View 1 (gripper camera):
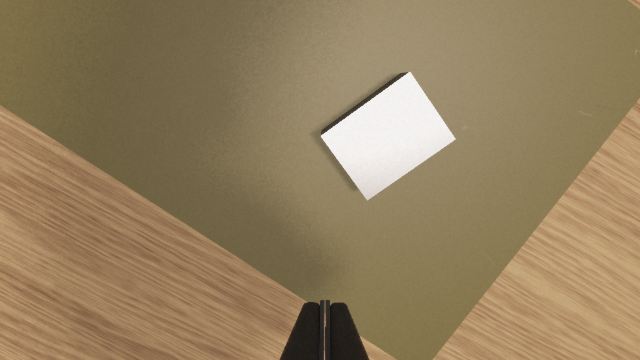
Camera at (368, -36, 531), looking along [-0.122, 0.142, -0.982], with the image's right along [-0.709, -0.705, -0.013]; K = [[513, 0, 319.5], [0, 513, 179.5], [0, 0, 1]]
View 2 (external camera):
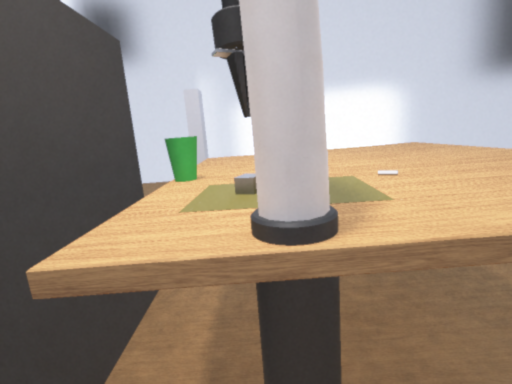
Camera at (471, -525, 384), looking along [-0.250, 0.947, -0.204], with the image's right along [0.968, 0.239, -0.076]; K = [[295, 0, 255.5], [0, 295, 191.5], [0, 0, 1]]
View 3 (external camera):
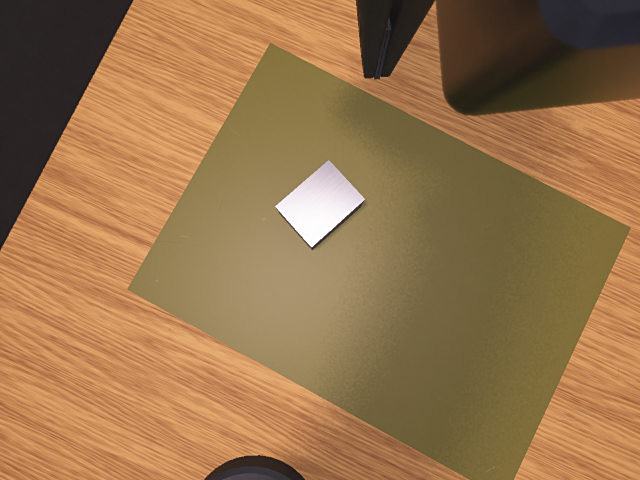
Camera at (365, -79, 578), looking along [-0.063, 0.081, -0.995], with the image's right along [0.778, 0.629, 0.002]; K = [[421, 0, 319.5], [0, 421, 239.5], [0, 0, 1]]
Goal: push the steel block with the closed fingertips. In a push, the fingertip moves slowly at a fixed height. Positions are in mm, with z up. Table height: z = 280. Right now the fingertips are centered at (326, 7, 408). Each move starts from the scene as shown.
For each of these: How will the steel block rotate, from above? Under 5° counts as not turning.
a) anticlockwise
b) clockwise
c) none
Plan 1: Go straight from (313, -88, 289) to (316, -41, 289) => b
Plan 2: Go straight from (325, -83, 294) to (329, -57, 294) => c
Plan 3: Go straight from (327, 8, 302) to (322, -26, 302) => a
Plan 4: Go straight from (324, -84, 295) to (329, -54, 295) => c
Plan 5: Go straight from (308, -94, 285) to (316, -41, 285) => b
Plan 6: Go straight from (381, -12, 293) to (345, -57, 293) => b
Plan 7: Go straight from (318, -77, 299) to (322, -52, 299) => b
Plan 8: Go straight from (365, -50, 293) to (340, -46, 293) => b
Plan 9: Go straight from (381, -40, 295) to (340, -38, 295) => c
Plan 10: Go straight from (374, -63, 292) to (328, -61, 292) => b
